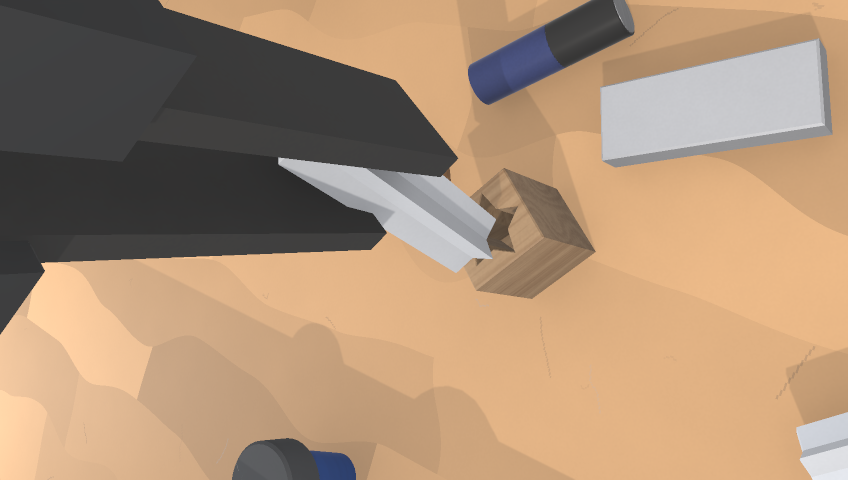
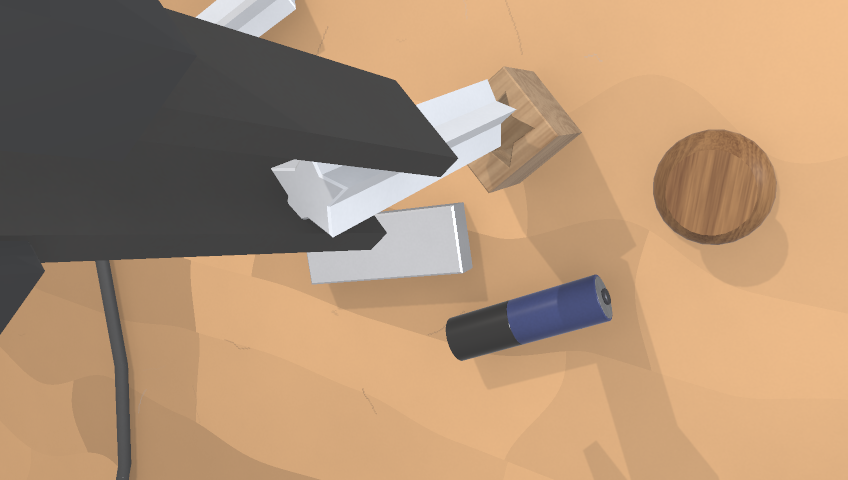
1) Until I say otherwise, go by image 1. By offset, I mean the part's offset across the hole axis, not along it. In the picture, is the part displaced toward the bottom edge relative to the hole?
Yes

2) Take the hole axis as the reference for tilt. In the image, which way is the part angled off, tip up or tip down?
Tip down

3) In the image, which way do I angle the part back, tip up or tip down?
Tip up

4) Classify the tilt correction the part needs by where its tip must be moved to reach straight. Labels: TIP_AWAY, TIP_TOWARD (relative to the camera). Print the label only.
TIP_TOWARD

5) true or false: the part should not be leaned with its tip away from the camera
true

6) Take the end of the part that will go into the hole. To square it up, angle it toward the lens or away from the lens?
Toward the lens

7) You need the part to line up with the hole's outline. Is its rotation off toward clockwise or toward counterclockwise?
It's off toward counterclockwise.

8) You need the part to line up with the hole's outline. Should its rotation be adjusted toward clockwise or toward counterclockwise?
It should be adjusted toward clockwise.

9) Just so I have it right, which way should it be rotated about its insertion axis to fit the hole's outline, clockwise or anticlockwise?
Clockwise
